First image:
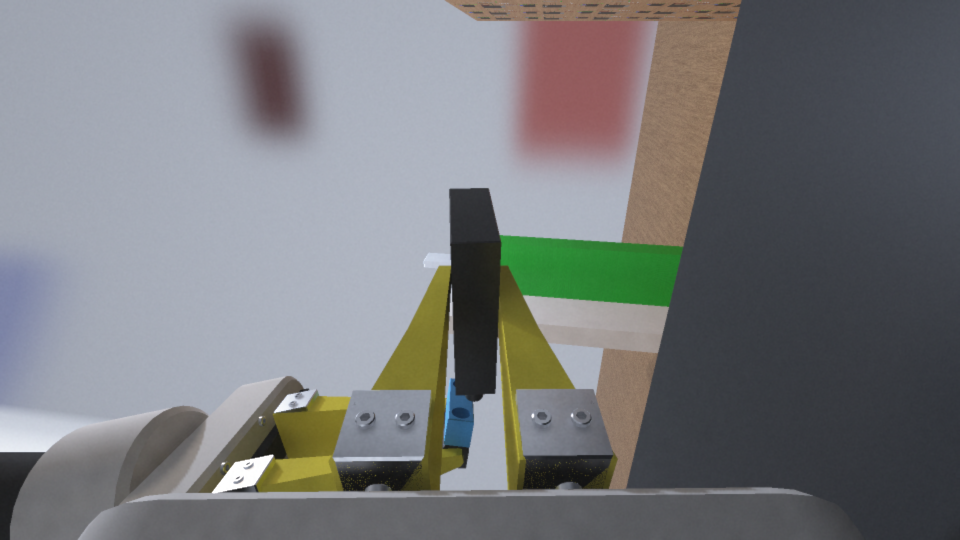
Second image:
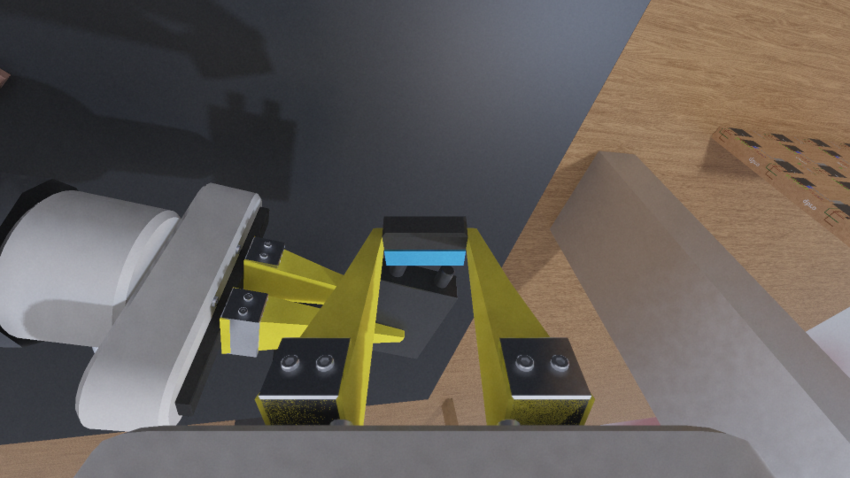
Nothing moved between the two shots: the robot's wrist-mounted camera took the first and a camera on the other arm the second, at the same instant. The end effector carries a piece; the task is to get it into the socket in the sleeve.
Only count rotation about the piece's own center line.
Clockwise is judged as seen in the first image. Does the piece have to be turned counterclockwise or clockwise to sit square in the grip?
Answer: clockwise
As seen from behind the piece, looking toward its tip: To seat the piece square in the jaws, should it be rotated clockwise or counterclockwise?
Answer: clockwise
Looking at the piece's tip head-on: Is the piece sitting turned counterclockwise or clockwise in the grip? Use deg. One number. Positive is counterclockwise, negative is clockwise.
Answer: -3
